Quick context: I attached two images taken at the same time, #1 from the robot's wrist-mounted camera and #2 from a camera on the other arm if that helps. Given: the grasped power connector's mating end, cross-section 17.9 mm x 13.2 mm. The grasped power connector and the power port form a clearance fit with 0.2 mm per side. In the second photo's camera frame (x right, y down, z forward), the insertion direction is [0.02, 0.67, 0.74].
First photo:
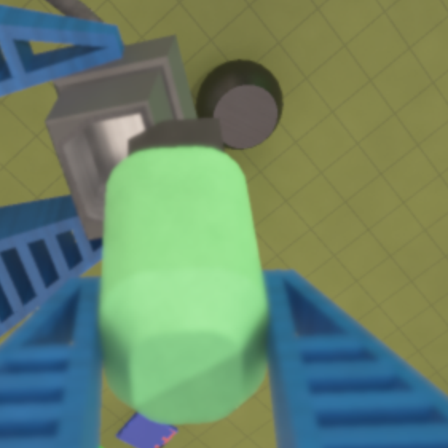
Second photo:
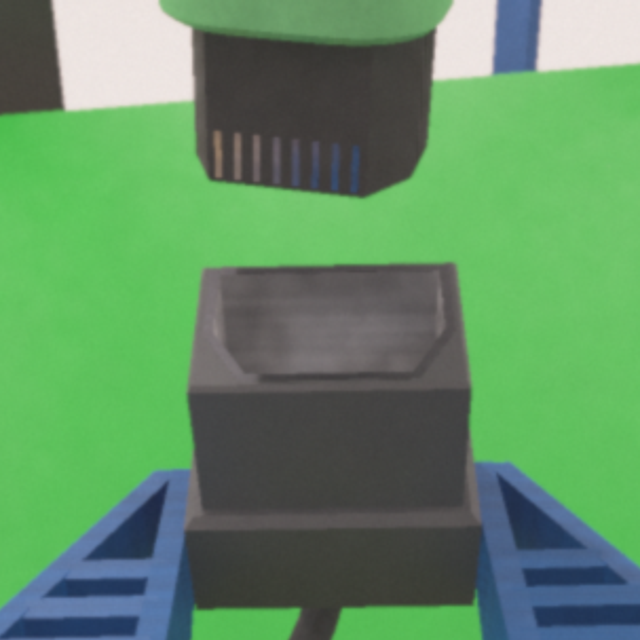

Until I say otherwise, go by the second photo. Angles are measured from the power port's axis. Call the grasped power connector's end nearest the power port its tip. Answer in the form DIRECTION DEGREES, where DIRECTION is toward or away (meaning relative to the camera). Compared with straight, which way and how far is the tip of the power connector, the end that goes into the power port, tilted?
toward 9
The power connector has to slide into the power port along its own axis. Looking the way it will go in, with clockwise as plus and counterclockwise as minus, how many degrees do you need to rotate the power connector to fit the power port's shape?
-13°
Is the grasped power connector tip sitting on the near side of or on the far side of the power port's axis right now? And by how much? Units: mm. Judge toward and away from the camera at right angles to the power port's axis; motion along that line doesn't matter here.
Far side, 11.4 mm
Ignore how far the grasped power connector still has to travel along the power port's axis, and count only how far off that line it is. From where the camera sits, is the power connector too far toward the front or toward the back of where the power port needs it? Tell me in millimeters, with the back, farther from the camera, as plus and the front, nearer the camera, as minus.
+11.4 mm
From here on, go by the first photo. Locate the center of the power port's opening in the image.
[115, 175]
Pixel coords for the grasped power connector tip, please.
[174, 175]
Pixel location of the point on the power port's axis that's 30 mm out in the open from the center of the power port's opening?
[73, 280]
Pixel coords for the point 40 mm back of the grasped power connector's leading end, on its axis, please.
[184, 343]
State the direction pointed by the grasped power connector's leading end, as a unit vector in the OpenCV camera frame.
[-0.02, -0.66, 0.75]
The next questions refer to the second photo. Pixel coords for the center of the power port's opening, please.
[329, 320]
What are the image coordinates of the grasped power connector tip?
[306, 162]
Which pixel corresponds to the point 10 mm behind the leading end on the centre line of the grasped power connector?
[308, 31]
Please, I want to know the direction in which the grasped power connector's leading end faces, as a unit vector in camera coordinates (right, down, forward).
[-0.03, 0.78, 0.63]
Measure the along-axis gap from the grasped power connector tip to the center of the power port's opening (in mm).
7.3 mm
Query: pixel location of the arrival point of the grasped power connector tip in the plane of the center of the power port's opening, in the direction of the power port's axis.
[309, 243]
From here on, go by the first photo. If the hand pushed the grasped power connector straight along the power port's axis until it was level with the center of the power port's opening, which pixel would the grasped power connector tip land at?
[181, 153]
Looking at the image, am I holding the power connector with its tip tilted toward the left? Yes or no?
Yes
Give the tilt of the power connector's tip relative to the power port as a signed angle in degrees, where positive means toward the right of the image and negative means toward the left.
-9°
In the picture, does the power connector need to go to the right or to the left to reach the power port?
It needs to go to the left.
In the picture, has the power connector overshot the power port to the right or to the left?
It has overshot to the right.
